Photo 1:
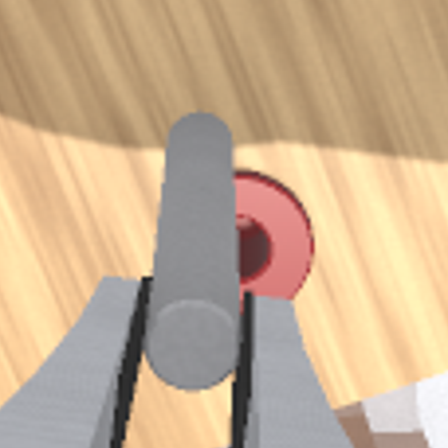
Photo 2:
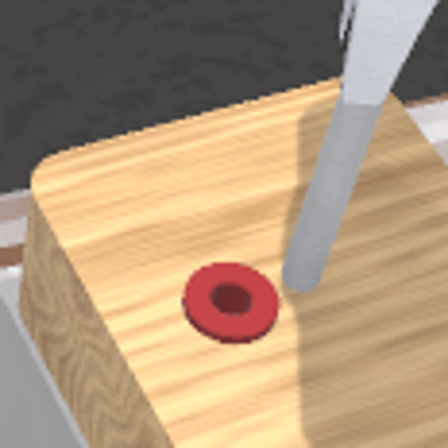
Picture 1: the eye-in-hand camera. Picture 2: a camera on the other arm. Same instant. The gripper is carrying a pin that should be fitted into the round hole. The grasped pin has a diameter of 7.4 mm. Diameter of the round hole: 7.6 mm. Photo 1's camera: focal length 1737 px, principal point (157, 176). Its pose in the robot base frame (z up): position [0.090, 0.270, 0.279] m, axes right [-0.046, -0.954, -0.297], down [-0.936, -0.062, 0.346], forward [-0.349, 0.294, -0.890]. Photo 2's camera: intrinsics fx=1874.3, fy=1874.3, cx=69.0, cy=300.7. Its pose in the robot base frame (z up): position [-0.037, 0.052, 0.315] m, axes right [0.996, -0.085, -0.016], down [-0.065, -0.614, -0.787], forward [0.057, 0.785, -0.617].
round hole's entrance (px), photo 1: (235, 249)
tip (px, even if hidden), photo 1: (199, 142)
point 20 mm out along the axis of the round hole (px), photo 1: (231, 309)
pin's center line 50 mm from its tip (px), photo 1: (195, 281)
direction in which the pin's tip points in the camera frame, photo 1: [0.03, -0.25, 0.97]
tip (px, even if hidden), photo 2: (299, 277)
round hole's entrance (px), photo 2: (232, 297)
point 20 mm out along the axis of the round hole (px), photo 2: (250, 226)
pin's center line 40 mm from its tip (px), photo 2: (349, 133)
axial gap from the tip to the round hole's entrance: 1.2 mm
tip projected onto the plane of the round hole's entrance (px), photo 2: (298, 281)
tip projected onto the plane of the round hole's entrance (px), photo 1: (200, 140)
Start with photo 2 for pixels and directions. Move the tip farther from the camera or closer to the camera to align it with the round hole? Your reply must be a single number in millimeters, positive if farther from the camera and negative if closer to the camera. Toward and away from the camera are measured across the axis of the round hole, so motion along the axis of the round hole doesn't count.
-7.9
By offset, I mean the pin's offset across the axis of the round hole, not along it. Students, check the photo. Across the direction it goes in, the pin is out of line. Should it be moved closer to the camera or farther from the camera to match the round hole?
Closer
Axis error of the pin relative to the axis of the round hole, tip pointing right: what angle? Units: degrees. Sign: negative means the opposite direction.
-1.6
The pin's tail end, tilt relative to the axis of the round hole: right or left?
right
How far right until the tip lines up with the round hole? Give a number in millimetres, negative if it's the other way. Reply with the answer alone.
-11.0
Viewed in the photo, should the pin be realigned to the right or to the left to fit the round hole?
Left
